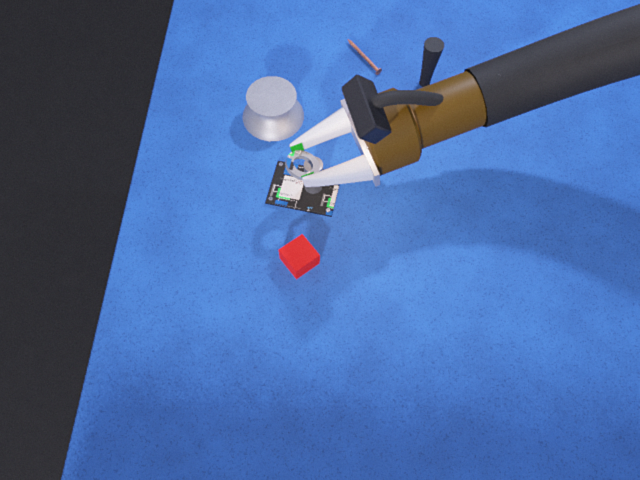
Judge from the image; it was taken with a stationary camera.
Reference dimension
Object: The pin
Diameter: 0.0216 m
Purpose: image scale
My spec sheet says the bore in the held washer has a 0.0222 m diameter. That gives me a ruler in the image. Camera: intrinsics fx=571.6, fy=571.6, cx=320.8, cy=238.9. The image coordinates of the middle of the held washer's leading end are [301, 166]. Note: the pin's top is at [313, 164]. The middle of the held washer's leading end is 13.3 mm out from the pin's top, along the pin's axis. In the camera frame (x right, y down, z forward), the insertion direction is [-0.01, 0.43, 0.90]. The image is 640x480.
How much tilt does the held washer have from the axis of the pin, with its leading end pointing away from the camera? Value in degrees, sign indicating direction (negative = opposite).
-6

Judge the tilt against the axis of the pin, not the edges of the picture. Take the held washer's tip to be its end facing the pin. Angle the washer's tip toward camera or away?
away

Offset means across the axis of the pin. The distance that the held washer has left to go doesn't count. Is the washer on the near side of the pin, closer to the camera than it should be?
Yes

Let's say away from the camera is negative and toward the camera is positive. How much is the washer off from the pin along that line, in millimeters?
+11.7 mm

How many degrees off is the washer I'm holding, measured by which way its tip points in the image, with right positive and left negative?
-17°

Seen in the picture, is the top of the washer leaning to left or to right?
right

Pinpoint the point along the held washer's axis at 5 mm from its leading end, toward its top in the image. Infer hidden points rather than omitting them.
[303, 164]

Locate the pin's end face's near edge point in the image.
[313, 172]

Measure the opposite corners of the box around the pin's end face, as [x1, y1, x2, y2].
[303, 156, 322, 172]

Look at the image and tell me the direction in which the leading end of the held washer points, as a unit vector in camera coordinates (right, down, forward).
[-0.31, 0.51, 0.81]

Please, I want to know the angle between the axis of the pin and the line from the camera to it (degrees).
33

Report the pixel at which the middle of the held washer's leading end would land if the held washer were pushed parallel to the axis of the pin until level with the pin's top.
[302, 173]
